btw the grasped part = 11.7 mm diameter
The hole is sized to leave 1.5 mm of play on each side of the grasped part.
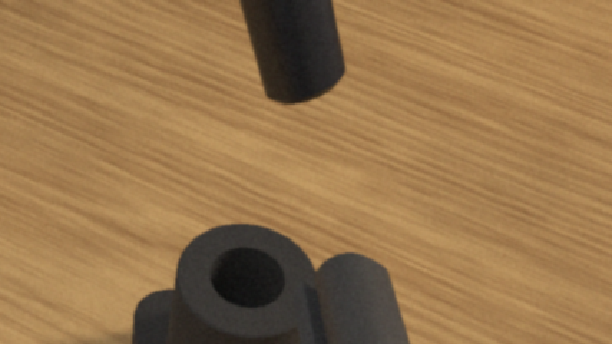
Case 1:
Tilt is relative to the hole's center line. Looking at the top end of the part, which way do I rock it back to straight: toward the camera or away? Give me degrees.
Toward the camera, 12.4°

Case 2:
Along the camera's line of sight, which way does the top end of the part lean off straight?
Away from the camera

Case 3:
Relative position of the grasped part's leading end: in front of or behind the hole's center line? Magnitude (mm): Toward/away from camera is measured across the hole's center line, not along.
In front, 1.0 mm

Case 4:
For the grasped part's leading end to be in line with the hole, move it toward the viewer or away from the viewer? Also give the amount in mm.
Away, 1.0 mm

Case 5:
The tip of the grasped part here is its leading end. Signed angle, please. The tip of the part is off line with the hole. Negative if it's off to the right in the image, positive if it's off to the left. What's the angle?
-27.5°

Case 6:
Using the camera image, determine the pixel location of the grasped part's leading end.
x=306, y=87

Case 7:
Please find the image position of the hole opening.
x=247, y=277

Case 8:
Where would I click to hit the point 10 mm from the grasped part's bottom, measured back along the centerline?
x=289, y=19

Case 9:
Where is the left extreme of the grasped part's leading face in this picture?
x=275, y=95

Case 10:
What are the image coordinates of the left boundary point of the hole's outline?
x=210, y=267

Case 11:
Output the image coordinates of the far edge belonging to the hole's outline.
x=255, y=248

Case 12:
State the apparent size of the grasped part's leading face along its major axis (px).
68 px

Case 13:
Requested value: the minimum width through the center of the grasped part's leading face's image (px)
26 px

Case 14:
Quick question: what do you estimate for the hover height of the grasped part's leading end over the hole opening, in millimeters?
46.1 mm

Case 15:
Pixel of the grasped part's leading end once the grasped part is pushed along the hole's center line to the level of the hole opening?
x=252, y=282

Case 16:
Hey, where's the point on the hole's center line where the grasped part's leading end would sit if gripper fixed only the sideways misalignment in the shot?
x=299, y=81

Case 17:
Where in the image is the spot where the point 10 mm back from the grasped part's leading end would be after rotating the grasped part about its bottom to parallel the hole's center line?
x=323, y=26
